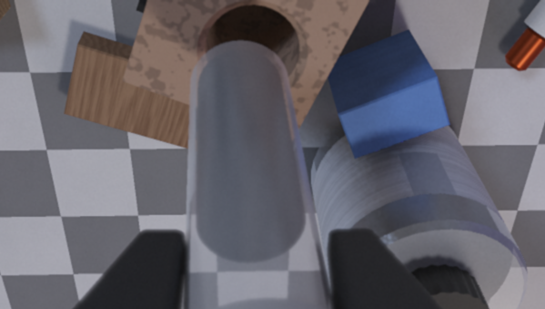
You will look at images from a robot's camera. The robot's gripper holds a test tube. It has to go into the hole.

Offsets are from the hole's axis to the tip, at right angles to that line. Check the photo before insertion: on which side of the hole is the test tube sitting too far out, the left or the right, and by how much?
The left, 3.0 mm

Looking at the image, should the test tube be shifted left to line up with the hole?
No

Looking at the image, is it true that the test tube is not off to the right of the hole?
Yes

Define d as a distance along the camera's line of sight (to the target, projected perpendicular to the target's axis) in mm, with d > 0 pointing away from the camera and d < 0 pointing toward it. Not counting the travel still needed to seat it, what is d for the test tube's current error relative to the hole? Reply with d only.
-3.1

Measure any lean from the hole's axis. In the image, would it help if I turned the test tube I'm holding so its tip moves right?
Yes

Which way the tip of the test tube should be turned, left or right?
It should be turned to the right.

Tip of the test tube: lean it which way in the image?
Right
